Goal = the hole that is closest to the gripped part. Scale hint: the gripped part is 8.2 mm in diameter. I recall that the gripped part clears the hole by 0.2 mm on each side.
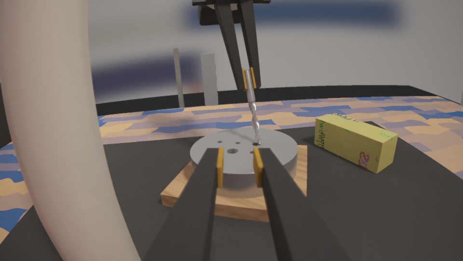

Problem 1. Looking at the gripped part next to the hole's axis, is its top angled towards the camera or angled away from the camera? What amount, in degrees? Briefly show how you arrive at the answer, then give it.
If it were straight, the gripped part would be seen about 66° from end-on
It's seen about 87° from end-on
Its top leans 87 - 66 = 21° away from the camera, so its leading end points towards the camera
Final answer: 21° away
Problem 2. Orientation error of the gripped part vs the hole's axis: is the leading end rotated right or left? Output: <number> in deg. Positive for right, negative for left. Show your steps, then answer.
Leading end at (258, 142)
50 mm back along its center line: (250, 96)
If it were straight, that would be at (257, 96)
The difference has a component of 6.3 px left
At about 0.95 px/mm, that's 6.3 / 0.95 = 6.6 mm
Its top leans asin(6.6 / 50) = 8° that way, so its leading end points right
Final answer: 8
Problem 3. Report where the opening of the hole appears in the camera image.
(256, 144)
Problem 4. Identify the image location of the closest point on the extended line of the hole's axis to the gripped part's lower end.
(256, 142)
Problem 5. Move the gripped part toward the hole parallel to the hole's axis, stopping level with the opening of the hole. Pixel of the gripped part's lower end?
(258, 143)
